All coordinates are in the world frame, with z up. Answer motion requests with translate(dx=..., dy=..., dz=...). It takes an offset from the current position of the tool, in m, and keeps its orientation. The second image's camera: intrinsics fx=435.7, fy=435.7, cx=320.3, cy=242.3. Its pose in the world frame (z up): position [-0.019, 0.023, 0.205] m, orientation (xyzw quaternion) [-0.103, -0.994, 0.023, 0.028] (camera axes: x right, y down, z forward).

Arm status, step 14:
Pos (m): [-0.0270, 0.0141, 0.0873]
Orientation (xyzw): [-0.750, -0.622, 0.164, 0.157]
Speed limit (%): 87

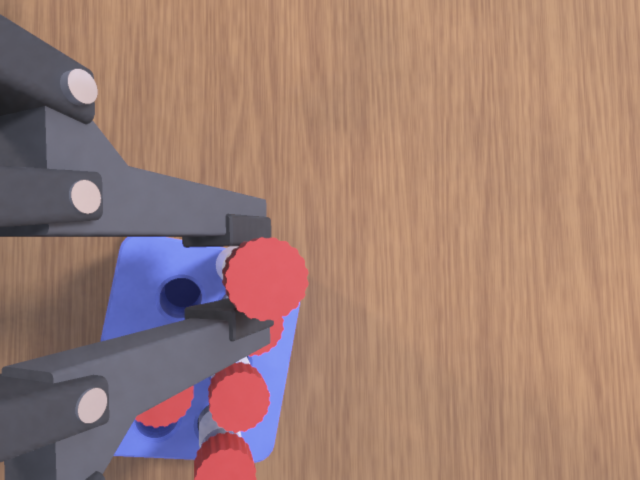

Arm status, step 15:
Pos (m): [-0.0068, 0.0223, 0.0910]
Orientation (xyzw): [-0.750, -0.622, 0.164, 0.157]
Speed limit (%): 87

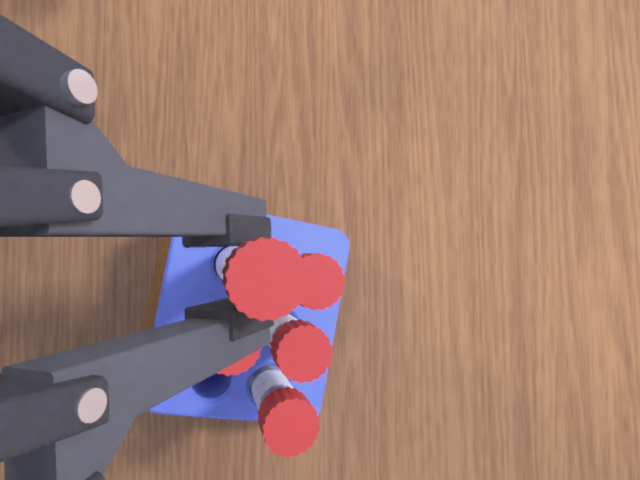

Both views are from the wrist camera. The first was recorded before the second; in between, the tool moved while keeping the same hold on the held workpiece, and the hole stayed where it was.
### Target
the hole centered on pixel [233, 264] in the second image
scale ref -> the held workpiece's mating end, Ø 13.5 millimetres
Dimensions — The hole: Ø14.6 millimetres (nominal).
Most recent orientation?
[-0.750, -0.622, 0.164, 0.157]
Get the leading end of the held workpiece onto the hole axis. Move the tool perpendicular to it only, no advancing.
translate(dx=0.0000, dy=-0.0001, dz=0.0000)
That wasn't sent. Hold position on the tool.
translate(dx=0.0000, dy=0.0000, dz=0.0000)
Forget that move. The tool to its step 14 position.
translate(dx=-0.0202, dy=-0.0082, dz=-0.0037)
